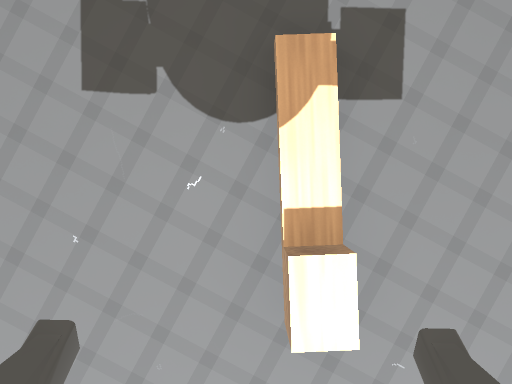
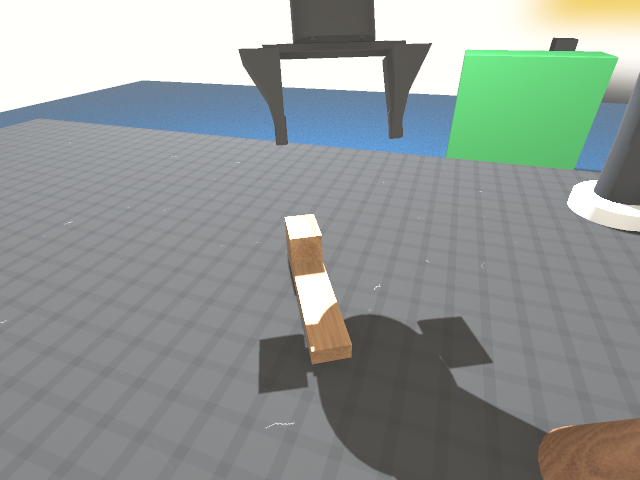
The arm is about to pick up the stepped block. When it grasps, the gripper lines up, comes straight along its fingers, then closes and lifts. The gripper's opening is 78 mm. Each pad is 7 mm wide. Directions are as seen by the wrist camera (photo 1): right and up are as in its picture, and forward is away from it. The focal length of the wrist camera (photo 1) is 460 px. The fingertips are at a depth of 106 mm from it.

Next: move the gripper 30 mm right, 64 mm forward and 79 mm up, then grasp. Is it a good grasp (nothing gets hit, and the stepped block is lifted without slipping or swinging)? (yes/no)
no

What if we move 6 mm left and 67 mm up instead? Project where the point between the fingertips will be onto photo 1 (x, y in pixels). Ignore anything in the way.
(220, 51)

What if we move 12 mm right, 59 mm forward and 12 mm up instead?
(283, 252)

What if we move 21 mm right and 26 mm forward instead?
(322, 309)

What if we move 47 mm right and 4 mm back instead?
(456, 344)
